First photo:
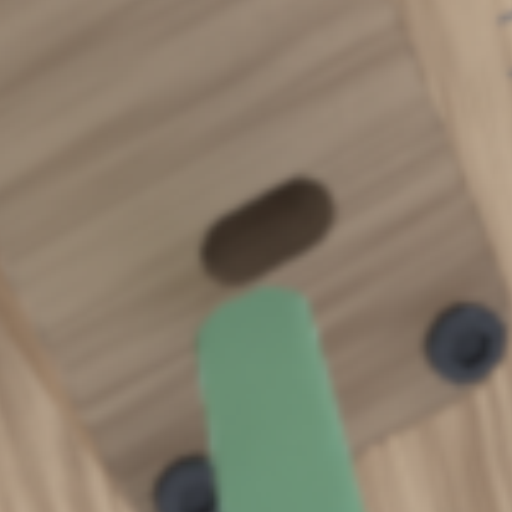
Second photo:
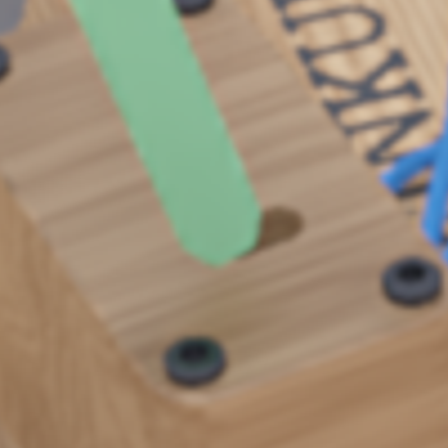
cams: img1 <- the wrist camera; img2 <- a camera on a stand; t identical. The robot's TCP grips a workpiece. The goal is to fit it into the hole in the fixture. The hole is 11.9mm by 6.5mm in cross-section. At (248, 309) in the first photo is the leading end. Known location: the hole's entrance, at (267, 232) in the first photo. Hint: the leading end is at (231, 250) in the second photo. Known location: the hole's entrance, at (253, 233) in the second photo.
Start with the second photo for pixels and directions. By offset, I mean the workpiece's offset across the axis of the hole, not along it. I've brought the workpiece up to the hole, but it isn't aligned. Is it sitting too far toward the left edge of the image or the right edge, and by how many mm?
The left edge, 2.7 mm
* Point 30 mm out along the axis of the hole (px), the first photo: (399, 357)
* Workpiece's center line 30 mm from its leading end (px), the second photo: (143, 52)
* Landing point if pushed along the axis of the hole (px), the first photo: (239, 300)
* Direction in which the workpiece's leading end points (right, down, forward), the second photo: [0.24, 0.70, 0.68]
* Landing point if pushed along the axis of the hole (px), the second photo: (233, 266)
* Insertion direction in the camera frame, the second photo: [0.02, 0.76, 0.65]

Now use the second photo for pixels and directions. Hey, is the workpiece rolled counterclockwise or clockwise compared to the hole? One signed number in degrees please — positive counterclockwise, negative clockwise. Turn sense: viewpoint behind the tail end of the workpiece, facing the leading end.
0.1

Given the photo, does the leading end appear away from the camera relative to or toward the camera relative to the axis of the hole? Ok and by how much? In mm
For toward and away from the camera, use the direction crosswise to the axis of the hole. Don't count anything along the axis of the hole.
Toward, 5.3 mm

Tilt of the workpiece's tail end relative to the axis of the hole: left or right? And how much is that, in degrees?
Left, 13.1 degrees

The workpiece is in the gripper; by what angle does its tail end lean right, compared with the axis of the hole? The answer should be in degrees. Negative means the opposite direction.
-13.1
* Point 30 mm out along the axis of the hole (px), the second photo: (230, 19)
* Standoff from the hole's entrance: 2.3 mm

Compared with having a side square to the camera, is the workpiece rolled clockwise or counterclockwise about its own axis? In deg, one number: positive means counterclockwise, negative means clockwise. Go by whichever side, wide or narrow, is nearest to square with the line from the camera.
9.3
